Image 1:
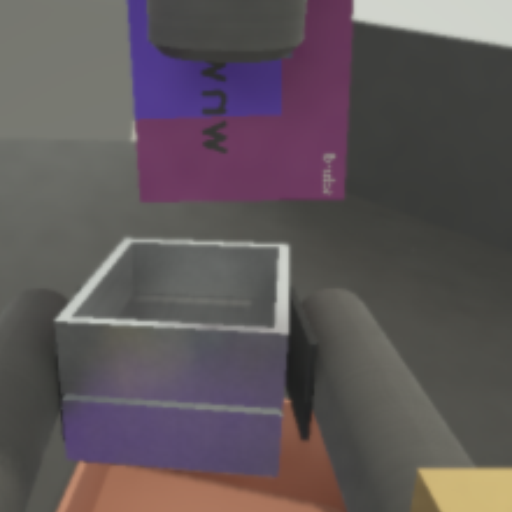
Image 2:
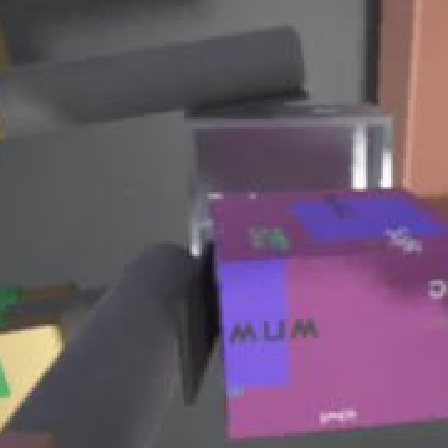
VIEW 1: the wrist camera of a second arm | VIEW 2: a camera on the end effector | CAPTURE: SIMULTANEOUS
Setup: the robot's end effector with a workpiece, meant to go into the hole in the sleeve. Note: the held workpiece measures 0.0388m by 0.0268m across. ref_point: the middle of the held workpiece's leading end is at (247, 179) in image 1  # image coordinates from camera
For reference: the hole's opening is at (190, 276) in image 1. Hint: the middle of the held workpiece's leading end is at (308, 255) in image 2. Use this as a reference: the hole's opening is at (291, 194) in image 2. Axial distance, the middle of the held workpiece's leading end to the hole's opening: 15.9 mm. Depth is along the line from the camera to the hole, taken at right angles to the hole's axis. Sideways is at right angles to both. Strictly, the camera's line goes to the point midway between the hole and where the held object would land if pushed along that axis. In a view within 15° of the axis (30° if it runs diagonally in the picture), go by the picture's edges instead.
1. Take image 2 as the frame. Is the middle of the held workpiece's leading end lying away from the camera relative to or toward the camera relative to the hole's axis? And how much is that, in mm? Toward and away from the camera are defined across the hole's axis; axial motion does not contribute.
away, 8.9 mm
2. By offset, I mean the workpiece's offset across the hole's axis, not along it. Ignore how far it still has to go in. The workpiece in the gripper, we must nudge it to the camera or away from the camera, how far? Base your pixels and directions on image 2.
To the camera, 8.9 mm.
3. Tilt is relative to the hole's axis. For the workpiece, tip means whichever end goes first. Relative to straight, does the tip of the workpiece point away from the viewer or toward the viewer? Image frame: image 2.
away
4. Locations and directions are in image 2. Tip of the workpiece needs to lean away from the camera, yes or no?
No
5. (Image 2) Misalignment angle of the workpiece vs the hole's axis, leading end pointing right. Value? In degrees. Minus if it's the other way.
-3
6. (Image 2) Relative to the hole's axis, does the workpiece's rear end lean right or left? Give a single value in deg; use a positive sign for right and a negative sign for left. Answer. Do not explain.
3
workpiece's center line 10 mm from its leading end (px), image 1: (247, 112)
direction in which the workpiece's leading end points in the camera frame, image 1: [0.04, 0.93, 0.38]
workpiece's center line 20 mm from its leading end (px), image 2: (326, 285)
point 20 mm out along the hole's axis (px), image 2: (301, 218)
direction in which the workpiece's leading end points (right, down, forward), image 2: [-0.18, -0.33, 0.93]
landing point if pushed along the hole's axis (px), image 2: (299, 232)
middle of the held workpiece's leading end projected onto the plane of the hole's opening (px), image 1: (244, 276)
